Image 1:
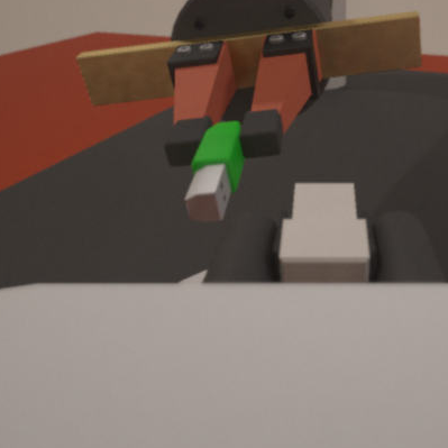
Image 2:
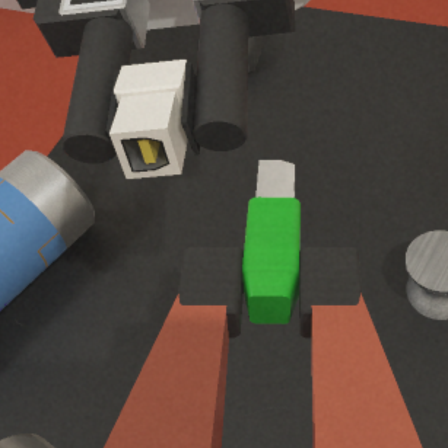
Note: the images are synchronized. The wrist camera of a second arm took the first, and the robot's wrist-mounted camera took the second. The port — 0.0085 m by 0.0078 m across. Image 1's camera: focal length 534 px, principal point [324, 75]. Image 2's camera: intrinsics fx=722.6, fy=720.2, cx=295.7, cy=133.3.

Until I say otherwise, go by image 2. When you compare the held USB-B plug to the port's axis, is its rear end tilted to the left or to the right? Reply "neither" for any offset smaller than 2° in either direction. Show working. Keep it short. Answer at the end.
Tip at [277, 173]
30 mm back along its center line: [270, 289]
If it were straight, that would be at [273, 288]
The difference has a component of 2.1 px to the left
At about 5.65 px/mm, that's 2.1 / 5.65 = 0.4 mm
Its rear end leans asin(0.4 / 30) = 1° that way, so its tip points to the right
=> neither
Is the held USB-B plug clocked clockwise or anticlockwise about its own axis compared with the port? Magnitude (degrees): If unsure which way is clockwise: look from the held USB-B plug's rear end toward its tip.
clockwise, 7°
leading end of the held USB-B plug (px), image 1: [202, 208]
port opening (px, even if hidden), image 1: [324, 208]
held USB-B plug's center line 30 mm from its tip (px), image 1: [226, 141]
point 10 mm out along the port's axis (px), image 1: [324, 181]
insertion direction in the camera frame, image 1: [0.00, 0.40, -0.92]
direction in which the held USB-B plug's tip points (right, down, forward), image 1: [-0.02, 0.39, -0.92]
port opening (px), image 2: [146, 154]
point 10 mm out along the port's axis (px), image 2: [137, 186]
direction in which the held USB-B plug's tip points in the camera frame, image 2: [0.02, -0.64, 0.77]
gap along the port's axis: 5.4 mm
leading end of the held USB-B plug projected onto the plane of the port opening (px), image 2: [278, 156]
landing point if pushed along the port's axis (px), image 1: [197, 223]
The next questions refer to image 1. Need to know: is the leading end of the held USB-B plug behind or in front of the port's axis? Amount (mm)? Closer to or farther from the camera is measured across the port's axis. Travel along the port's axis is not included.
behind, 9.1 mm
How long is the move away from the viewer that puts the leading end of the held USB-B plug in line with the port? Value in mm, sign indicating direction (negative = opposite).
-9.1
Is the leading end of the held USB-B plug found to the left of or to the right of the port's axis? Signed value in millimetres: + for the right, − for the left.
-26.6
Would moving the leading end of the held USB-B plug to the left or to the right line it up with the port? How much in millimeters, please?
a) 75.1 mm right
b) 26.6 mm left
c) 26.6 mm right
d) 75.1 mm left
c
